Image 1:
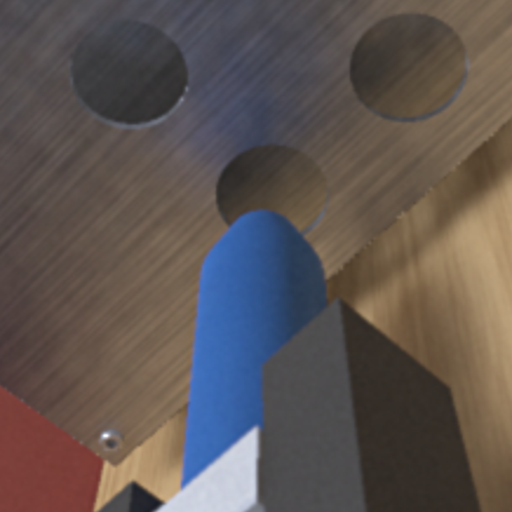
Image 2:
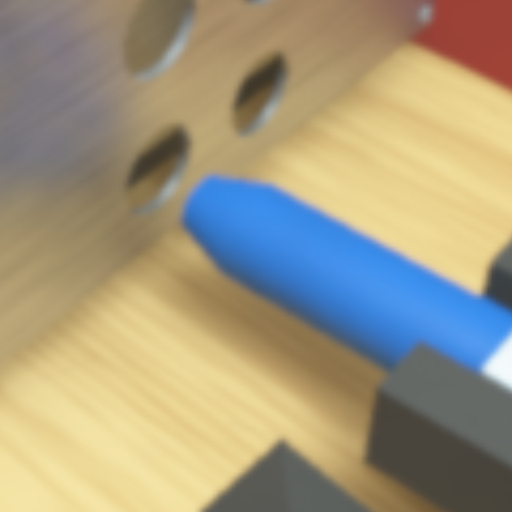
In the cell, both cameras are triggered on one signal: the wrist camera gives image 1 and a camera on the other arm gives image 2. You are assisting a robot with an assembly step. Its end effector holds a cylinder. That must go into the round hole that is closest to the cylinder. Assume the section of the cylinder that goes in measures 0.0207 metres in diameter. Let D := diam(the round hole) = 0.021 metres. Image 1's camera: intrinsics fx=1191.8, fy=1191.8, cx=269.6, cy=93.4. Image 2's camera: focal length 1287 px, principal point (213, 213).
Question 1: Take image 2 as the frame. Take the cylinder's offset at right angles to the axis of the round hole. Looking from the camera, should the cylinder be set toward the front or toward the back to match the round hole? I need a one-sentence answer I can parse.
It should be set toward the back.

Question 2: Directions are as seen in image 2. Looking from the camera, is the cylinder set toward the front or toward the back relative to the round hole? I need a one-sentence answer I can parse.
It is set toward the front.

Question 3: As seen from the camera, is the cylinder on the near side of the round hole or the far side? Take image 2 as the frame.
near

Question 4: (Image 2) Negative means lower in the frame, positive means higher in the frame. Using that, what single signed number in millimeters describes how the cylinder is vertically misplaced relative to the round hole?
-1.9 mm
